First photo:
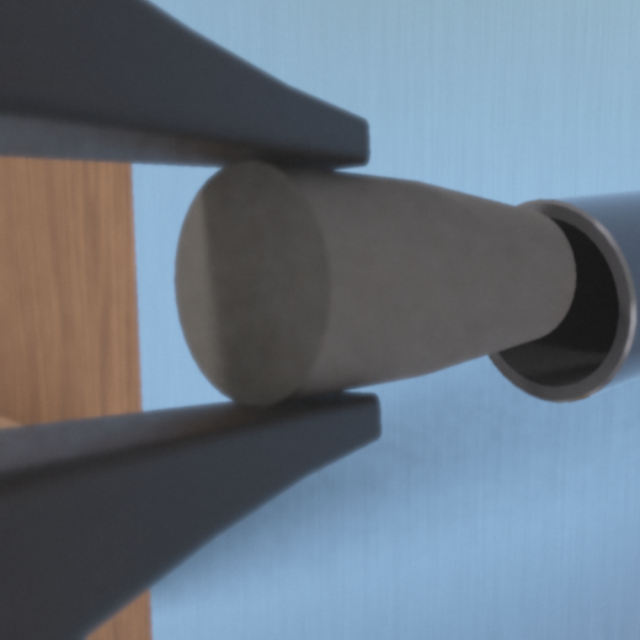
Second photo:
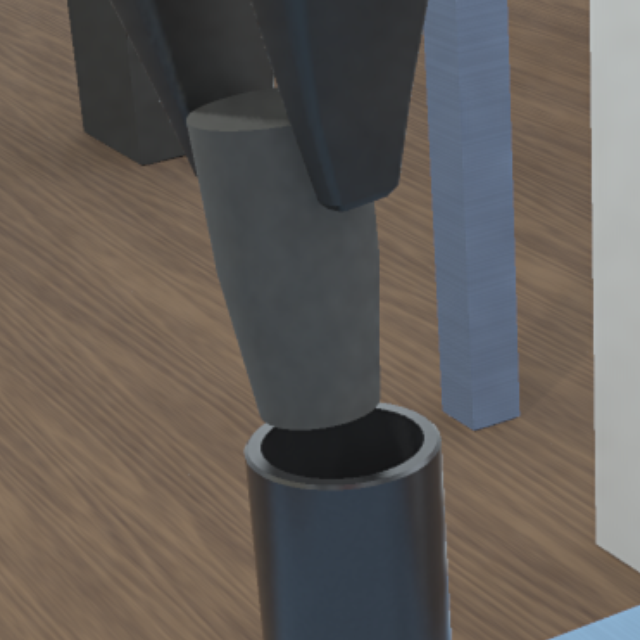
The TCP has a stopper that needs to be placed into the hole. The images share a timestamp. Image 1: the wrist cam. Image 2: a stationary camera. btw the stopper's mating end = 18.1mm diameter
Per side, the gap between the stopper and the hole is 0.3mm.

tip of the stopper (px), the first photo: (522, 275)
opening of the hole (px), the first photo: (546, 302)
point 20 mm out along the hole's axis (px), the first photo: (419, 332)
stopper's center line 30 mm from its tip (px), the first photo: (293, 282)
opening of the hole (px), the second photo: (342, 441)
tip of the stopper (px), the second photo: (319, 406)
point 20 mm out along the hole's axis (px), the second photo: (330, 276)
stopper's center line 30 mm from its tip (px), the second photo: (281, 147)
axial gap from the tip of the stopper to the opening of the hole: 3.4 mm
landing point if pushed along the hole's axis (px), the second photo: (322, 433)
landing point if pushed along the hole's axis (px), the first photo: (541, 271)
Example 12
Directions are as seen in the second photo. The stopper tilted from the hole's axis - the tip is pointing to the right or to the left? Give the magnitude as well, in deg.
right, 4°
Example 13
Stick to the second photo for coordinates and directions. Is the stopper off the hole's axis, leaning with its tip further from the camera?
no
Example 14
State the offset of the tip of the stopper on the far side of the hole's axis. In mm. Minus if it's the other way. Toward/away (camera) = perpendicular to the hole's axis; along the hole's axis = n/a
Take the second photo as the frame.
+2.6
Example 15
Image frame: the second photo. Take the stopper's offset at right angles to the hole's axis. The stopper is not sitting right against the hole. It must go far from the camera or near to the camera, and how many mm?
Near to the camera, by 2.6 mm.
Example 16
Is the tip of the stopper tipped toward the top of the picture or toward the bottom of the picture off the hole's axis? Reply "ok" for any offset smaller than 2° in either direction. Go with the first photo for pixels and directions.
down
